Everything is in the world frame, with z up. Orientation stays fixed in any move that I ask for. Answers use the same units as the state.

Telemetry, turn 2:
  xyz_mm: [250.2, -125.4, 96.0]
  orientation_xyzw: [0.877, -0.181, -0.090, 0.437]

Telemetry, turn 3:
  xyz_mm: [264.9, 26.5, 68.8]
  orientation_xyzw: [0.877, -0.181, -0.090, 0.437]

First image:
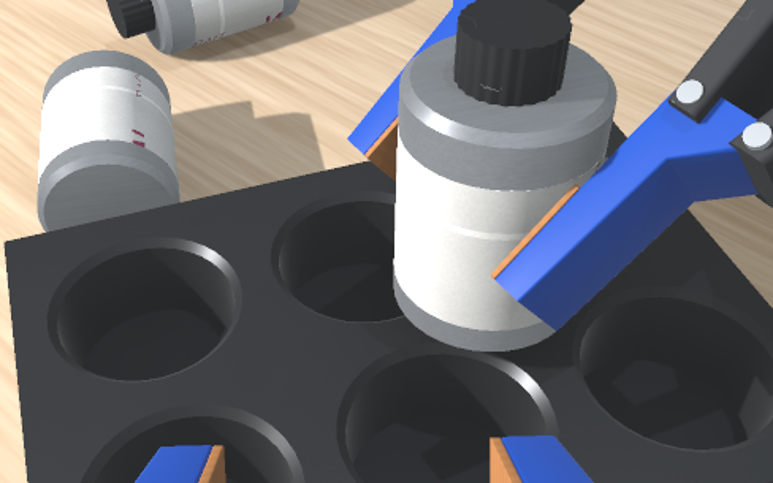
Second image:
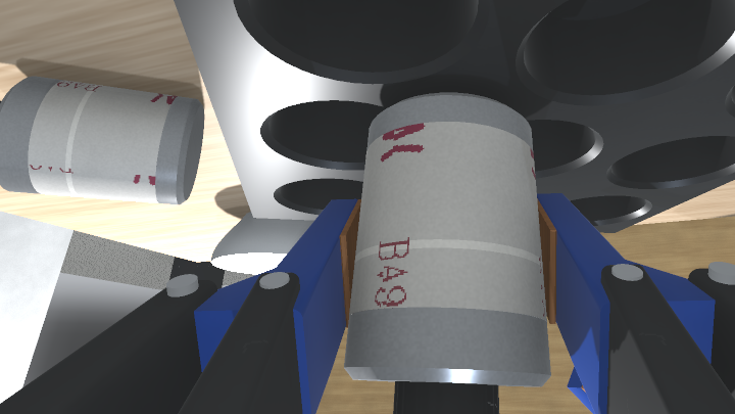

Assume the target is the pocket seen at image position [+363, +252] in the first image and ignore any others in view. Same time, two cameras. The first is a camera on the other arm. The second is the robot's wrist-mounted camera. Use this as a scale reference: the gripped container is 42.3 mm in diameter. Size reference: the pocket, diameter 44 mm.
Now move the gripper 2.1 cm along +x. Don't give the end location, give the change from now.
[21.0, 0.0, 0.0]
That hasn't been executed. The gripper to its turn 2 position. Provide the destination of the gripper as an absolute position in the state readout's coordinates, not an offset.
[250.2, -125.4, 96.0]
